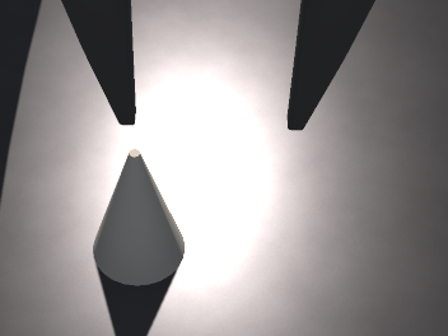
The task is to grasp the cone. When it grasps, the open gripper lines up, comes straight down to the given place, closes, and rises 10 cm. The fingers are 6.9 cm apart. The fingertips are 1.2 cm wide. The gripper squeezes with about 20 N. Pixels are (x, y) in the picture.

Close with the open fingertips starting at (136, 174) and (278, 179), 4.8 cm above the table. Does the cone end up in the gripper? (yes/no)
no
